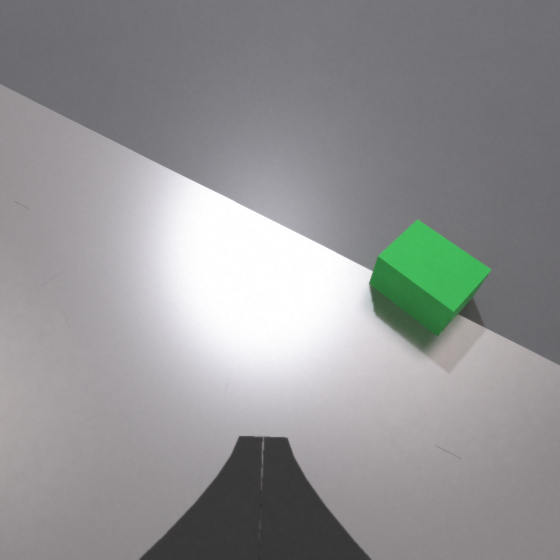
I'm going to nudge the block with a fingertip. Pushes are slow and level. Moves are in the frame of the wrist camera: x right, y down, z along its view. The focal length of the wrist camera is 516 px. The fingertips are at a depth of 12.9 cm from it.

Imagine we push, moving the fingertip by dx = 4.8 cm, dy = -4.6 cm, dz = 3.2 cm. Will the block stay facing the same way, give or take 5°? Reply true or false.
false

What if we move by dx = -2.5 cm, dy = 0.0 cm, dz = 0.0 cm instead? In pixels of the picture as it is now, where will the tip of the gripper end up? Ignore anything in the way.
[164, 444]

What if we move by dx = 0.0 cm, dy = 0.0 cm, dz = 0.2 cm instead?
[263, 442]

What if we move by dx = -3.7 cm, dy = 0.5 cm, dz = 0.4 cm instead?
[121, 459]
